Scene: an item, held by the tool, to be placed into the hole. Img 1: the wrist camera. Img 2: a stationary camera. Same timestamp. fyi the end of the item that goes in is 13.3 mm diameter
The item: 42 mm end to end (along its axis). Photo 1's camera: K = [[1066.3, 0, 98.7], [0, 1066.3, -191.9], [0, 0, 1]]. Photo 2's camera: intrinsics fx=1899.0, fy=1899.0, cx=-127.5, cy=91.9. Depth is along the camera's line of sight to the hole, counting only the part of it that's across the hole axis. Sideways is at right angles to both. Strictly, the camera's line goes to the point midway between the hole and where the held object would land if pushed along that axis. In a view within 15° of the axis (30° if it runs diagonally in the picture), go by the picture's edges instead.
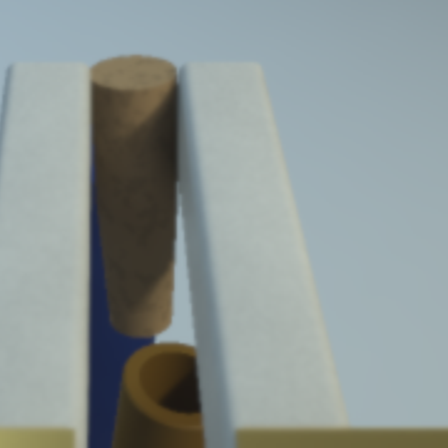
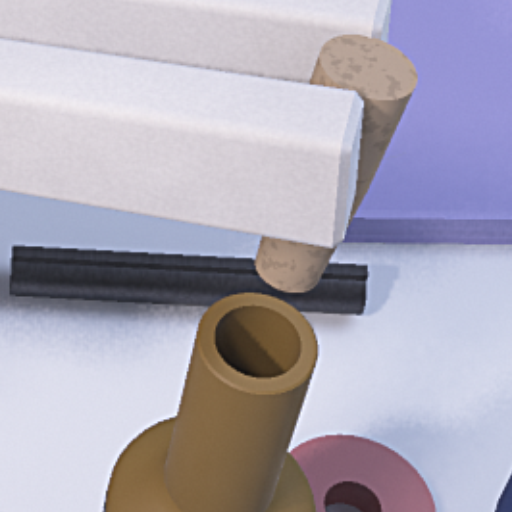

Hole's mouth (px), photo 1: (180, 381)
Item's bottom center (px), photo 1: (141, 318)
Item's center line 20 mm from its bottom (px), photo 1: (137, 203)
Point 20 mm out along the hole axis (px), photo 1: (197, 275)
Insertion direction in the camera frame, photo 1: [-0.12, 0.97, 0.21]
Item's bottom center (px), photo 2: (287, 268)
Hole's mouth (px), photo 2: (257, 341)
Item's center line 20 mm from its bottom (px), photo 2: (323, 177)
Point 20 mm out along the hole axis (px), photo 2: (278, 267)
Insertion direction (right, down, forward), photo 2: [0.00, 0.66, 0.75]
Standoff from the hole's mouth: 10 mm
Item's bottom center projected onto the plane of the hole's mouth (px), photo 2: (276, 305)
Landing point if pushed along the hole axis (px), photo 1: (133, 370)
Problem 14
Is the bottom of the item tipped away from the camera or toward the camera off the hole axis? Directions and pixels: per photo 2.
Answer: Toward
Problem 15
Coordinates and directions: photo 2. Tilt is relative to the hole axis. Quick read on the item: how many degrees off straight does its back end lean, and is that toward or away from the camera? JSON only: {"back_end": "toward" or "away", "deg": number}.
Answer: {"back_end": "away", "deg": 9}
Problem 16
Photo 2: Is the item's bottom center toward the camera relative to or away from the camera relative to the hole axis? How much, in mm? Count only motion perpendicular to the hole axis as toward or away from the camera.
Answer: Away, 8 mm
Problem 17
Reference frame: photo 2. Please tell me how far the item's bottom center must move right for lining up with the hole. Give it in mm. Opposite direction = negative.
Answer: -1
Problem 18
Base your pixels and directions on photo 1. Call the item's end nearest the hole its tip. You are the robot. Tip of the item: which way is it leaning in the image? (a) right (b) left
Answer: a
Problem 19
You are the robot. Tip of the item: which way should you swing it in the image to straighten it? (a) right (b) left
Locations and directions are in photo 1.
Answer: b
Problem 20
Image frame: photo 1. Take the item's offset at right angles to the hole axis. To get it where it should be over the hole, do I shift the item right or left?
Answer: right
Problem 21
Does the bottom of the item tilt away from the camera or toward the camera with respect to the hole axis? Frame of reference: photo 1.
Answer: Toward
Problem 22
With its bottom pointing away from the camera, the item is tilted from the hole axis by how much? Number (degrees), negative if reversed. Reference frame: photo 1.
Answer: -3
